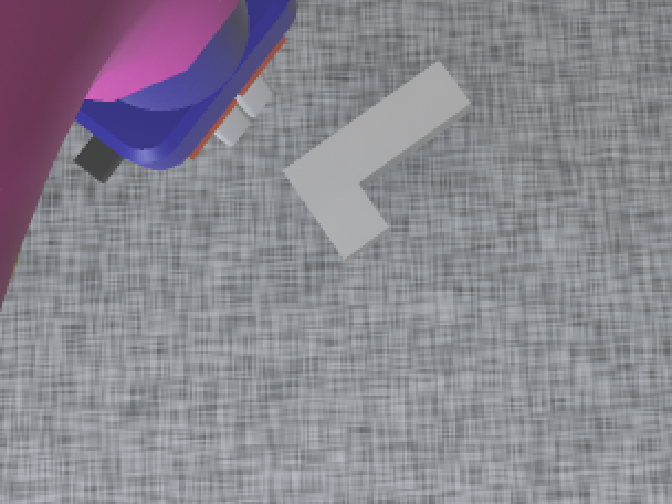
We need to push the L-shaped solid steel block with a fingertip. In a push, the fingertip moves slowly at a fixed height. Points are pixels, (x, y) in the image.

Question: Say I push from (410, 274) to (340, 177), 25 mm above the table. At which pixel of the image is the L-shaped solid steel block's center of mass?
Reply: (372, 158)

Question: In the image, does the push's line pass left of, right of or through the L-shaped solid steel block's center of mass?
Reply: Left of it

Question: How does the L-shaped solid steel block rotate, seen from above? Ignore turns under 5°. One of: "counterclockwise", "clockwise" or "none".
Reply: clockwise
